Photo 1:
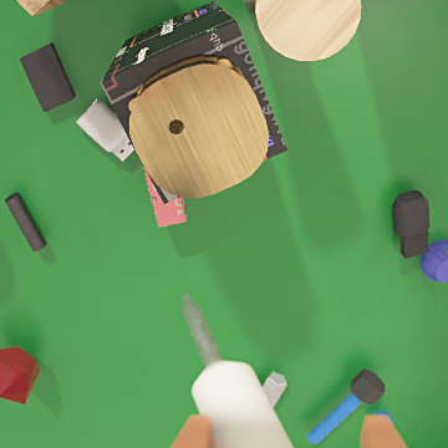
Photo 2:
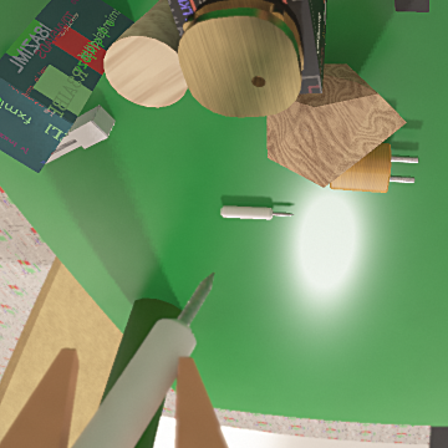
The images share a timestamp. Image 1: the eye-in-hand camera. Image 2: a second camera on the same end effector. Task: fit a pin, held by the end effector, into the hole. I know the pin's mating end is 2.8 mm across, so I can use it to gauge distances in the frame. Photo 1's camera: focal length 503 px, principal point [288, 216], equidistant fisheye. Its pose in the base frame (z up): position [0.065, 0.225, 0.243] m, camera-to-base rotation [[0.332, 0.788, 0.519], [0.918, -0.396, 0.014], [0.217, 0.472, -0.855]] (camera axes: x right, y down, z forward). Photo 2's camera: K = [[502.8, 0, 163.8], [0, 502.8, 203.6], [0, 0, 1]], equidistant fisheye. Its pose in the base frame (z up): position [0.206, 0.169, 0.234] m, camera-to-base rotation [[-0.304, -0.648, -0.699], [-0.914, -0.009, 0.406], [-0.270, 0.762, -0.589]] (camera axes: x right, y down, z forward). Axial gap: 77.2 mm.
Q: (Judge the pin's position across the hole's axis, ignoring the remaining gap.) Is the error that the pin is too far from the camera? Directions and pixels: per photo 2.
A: No
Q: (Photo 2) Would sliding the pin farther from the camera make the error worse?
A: No
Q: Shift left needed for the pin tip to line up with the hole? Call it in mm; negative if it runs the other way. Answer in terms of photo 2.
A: +0.5
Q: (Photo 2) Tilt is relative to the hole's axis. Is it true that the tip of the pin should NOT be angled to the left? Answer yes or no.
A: no
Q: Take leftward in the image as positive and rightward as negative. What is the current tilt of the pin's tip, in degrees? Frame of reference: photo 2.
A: -13°
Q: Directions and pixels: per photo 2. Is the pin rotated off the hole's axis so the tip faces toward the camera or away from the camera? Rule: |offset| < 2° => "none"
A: away
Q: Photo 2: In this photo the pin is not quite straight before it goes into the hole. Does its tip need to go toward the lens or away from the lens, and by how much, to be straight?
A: Toward the lens, 9°
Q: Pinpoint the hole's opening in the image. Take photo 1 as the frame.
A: [176, 126]
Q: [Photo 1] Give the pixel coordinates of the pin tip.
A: [184, 293]
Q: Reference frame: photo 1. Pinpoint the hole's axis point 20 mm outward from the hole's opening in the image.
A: [177, 150]
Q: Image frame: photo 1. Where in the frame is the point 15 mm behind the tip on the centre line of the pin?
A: [213, 361]
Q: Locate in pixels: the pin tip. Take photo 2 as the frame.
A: [213, 272]
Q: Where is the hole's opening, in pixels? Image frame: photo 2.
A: [258, 81]
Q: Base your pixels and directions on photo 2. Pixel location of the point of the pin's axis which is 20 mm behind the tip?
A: [173, 337]
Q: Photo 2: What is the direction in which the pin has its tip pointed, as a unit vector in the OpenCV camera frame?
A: [0.47, -0.58, 0.66]
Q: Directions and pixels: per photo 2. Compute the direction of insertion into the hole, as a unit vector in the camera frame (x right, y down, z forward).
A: [0.27, -0.76, 0.59]
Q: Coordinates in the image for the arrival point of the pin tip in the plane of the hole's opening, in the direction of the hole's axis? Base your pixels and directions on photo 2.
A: [261, 73]
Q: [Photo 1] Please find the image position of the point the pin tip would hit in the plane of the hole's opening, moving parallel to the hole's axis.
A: [175, 138]
